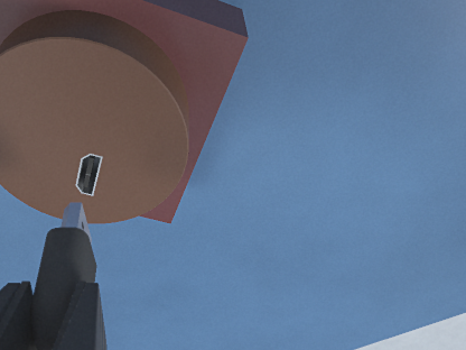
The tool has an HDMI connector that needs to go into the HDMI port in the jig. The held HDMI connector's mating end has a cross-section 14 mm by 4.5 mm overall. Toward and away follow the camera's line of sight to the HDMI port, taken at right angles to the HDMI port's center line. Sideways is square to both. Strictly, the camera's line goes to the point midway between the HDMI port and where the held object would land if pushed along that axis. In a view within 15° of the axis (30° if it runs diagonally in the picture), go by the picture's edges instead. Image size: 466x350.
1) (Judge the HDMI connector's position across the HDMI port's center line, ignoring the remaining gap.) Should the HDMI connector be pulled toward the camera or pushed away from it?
pushed
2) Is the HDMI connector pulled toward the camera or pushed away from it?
pulled
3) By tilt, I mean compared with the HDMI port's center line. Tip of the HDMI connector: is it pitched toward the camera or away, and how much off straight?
Toward, 5°
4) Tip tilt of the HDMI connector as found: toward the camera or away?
As found, the tip is tilted 5° toward the camera.
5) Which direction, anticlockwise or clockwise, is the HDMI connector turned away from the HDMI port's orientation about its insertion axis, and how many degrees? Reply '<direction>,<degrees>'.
anticlockwise,19
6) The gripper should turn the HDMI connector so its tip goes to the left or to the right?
So the tip goes to the right.
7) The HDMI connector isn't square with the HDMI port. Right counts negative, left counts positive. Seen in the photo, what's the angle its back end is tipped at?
-3°
